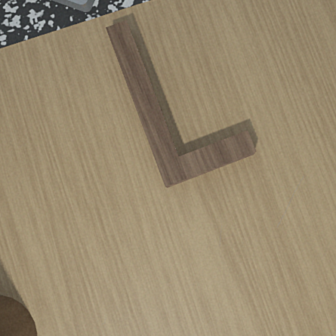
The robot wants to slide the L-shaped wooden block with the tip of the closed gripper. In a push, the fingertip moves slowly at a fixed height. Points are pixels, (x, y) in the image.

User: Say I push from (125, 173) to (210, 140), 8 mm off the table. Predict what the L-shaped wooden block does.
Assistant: It slides, and turns counterclockwise by about 35° (seen from above).
